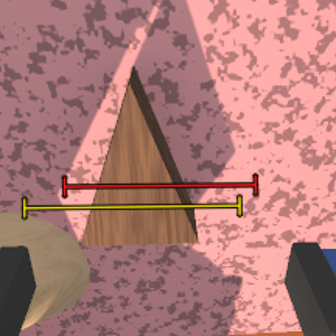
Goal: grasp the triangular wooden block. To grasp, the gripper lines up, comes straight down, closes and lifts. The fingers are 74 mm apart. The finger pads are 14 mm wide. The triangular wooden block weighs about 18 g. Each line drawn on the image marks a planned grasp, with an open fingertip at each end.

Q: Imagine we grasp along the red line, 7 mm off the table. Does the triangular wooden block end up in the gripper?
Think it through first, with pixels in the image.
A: Open fingertips: (64, 186) and (255, 184)
Way in: clear.
The fingers overlap it by 14 mm from their tips.
Width at the pads: 37 mm
Once gripped, the pads press on it about 20° from head-on.
Weight: about 18 g
Center of mass: (138, 181), 4 mm horizontally from the middle of where it's gripped
The pads can hold that.
Answer: Yes
